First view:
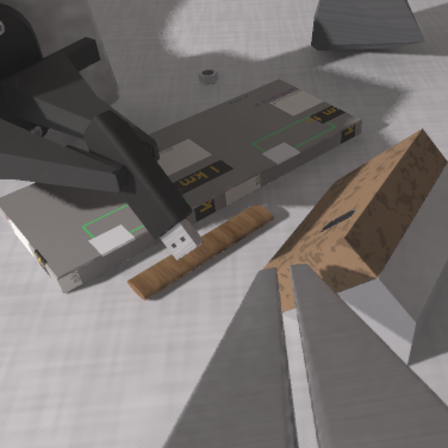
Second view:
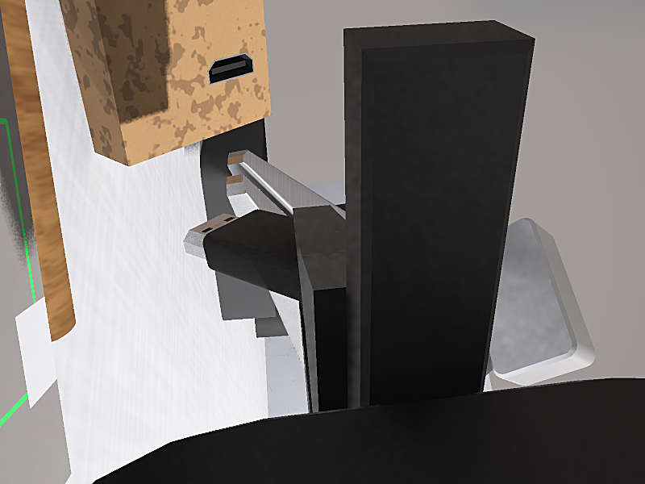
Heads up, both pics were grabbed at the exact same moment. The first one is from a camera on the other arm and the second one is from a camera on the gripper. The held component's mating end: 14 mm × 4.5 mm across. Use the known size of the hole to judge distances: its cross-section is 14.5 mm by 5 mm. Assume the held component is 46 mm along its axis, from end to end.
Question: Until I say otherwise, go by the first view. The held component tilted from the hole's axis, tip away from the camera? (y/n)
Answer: No
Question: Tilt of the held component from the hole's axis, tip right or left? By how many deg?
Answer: Left, 6 deg
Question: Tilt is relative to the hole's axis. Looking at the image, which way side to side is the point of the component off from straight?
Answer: Left
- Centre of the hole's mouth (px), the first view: (338, 220)
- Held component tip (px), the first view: (192, 250)
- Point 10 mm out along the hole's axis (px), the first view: (317, 195)
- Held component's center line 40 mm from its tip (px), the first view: (110, 140)
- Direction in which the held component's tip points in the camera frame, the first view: [0.58, 0.81, 0.14]
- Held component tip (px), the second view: (208, 230)
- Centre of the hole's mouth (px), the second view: (231, 67)
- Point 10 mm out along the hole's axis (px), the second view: (258, 73)
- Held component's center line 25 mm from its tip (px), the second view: (288, 253)
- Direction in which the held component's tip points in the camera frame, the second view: [-0.74, -0.19, 0.64]
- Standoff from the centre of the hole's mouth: 21.9 mm
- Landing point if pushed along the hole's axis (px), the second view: (150, 203)
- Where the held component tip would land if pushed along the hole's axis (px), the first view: (240, 301)
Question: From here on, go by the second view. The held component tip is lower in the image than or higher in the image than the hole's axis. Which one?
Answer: Lower
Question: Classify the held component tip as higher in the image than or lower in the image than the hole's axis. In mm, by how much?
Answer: Lower, 37.9 mm
